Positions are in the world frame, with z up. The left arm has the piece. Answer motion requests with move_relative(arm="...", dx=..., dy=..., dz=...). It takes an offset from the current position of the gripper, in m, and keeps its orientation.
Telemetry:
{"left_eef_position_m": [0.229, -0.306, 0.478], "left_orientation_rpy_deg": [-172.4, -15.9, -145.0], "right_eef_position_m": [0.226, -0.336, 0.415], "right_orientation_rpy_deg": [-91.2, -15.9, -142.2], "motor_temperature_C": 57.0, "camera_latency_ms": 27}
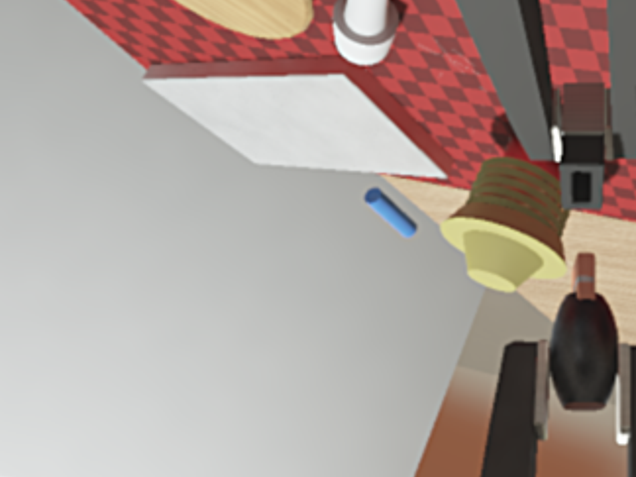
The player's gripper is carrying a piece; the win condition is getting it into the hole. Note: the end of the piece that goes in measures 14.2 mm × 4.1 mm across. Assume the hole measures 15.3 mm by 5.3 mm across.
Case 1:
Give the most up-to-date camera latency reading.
27 ms

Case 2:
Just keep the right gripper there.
move_relative(arm="right", dx=0.000, dy=0.000, dz=0.000)
